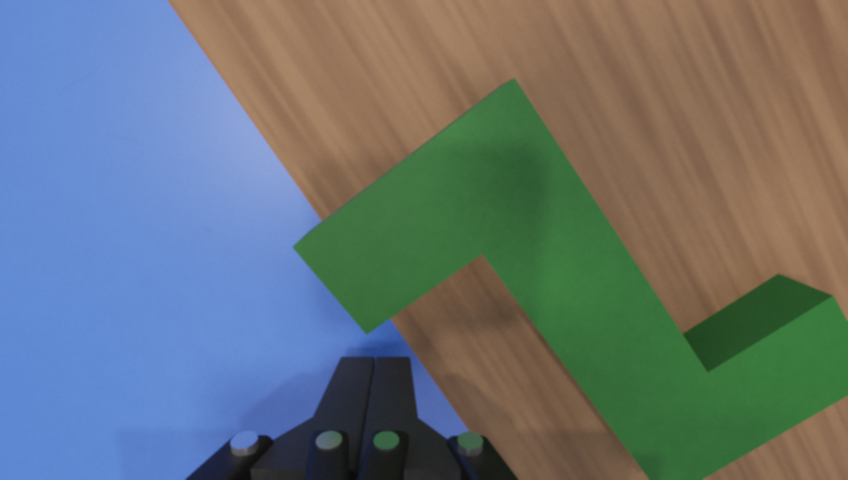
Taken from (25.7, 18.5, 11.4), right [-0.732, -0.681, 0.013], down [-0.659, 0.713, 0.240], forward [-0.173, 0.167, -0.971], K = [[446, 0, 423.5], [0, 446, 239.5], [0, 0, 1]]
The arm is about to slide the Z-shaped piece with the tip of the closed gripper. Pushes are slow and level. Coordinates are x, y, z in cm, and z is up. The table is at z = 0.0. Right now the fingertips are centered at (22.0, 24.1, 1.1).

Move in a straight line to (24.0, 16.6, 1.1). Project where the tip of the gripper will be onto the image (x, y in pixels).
(531, 118)

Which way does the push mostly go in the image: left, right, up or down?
up

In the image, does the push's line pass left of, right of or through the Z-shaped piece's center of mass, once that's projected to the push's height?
Left of it

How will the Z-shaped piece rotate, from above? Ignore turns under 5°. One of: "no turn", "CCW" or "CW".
CW

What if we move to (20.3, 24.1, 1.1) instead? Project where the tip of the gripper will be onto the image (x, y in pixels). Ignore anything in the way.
(425, 429)

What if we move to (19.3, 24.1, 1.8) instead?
(453, 469)
